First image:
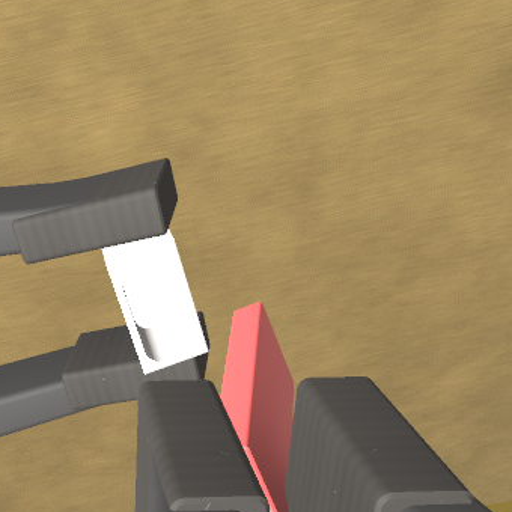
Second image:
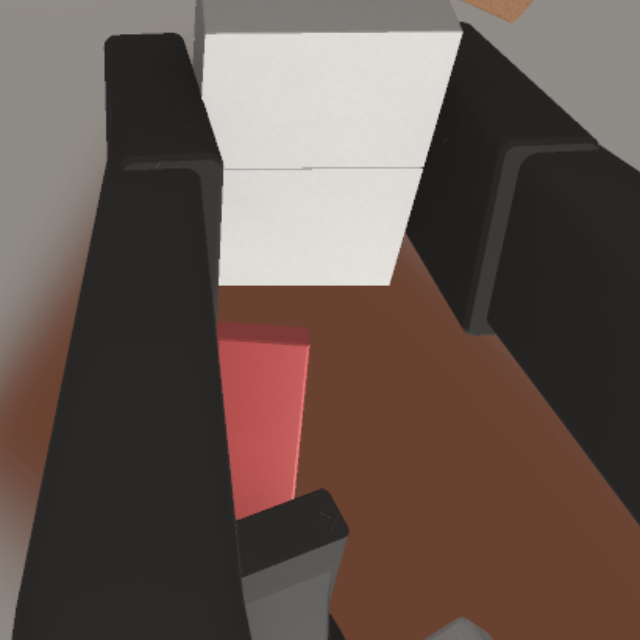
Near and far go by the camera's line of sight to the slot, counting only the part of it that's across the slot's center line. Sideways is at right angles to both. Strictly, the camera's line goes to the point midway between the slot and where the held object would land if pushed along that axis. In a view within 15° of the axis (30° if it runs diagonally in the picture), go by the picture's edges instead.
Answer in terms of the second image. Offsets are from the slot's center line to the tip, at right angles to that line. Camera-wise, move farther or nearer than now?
Nearer

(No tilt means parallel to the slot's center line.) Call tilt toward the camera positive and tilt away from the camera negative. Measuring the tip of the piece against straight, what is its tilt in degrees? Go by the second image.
-15°

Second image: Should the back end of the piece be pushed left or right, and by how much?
Left, 4°

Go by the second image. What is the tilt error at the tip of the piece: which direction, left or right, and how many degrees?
Left, 4°

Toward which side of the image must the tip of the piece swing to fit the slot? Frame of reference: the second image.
Right
